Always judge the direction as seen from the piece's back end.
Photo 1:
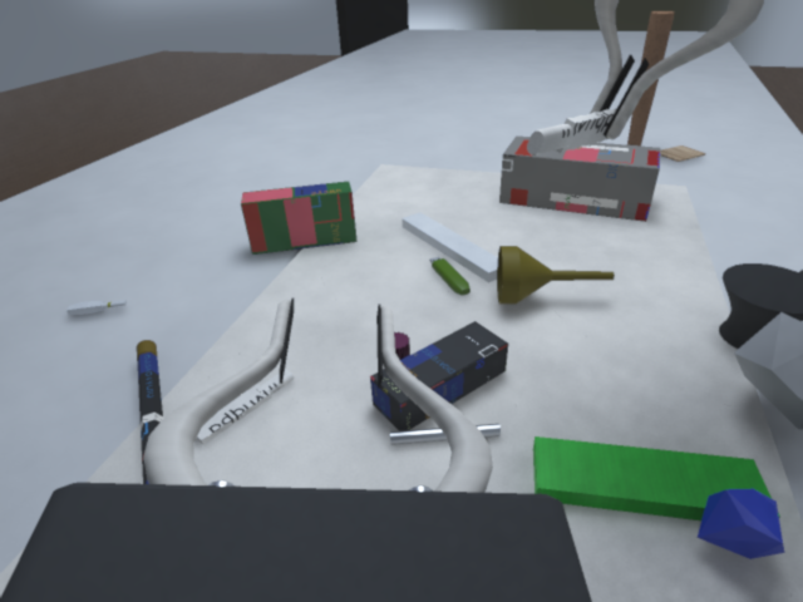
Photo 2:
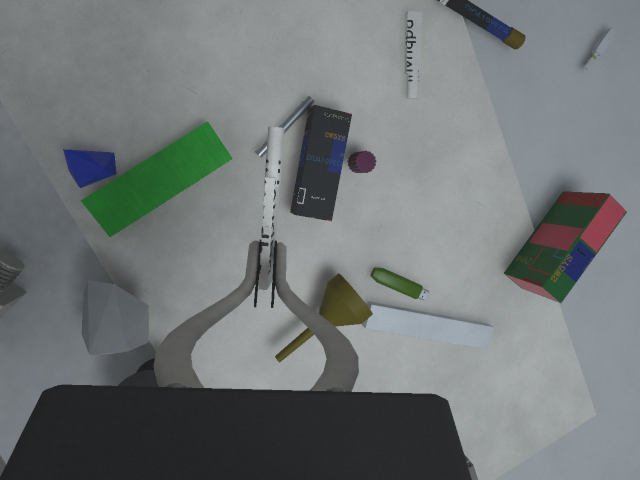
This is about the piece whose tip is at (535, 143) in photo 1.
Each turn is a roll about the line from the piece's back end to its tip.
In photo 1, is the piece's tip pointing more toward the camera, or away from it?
toward
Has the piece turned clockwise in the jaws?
no
